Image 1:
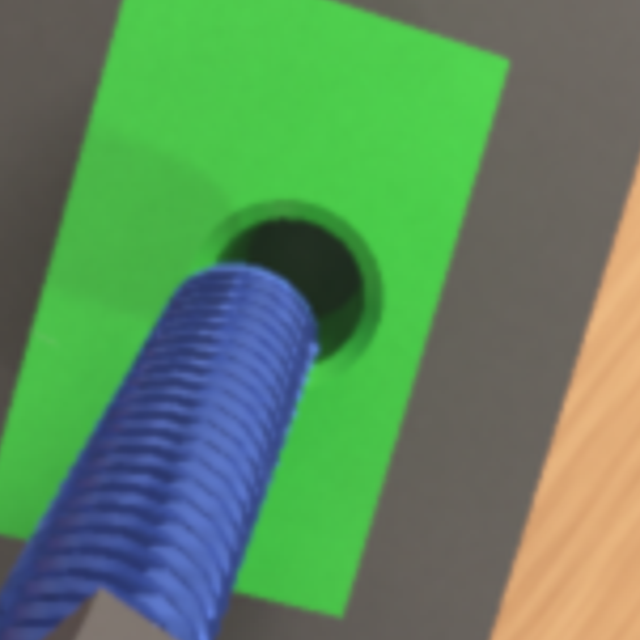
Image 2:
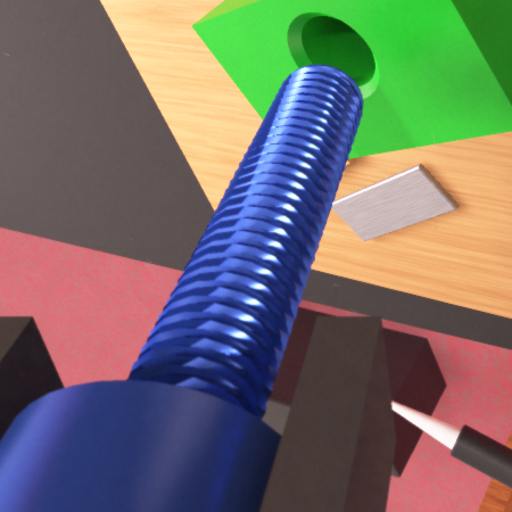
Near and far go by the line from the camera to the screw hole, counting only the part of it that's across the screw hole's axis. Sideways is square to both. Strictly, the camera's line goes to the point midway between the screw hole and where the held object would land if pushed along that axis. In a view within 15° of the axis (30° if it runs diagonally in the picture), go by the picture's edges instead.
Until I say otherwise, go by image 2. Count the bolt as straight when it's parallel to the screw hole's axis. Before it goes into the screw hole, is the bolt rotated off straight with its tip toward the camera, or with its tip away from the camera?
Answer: It's rotated with its tip away from the camera.
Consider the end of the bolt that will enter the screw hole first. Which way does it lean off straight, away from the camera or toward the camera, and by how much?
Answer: Away from the camera, 22°
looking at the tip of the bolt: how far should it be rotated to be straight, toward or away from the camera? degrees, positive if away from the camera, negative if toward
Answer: -22°
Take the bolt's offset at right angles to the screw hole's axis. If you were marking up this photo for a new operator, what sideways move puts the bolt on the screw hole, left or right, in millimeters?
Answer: Left, 4.1 mm
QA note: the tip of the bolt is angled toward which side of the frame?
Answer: Left
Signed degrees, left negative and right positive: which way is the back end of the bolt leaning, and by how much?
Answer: +10°
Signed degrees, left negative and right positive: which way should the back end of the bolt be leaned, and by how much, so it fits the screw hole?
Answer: -10°
